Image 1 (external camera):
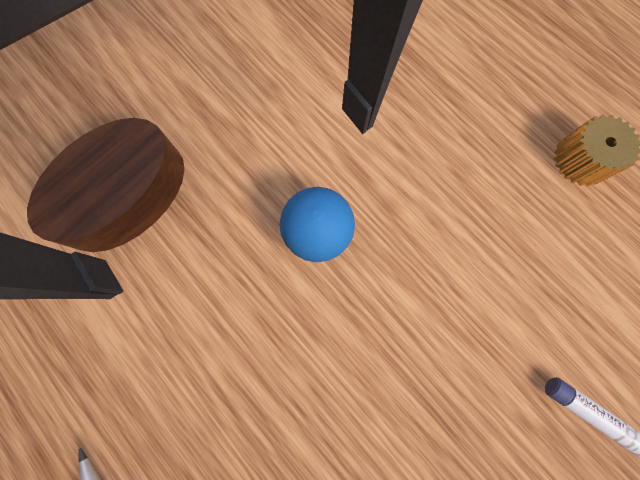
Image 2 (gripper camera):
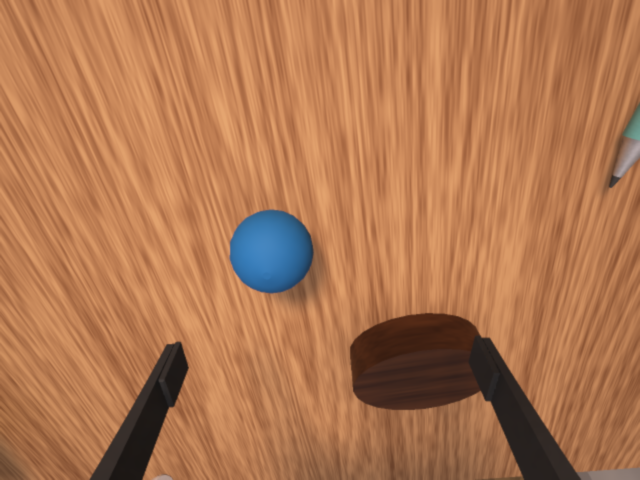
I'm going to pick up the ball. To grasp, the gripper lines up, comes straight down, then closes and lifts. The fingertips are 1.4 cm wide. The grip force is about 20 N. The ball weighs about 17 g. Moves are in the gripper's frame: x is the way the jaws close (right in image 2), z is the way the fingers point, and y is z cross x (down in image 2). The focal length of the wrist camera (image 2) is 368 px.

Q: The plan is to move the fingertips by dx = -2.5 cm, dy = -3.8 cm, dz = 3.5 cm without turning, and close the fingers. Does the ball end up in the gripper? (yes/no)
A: no

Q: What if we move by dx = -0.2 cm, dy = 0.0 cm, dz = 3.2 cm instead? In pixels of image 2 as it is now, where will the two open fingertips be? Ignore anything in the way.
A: (204, 299) and (442, 294)

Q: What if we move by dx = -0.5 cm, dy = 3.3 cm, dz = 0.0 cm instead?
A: (190, 409) and (444, 404)

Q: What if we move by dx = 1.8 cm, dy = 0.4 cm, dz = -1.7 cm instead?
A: (224, 399) and (541, 394)

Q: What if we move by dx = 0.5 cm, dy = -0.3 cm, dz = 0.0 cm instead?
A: (196, 348) and (485, 342)

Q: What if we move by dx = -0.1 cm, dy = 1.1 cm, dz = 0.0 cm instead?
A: (190, 373) and (464, 368)

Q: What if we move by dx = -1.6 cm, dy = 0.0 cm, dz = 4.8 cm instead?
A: (182, 279) and (402, 274)

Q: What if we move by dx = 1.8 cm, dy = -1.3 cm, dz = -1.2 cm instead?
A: (219, 354) and (545, 347)

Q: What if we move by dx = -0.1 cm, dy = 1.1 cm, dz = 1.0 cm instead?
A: (195, 355) and (455, 349)
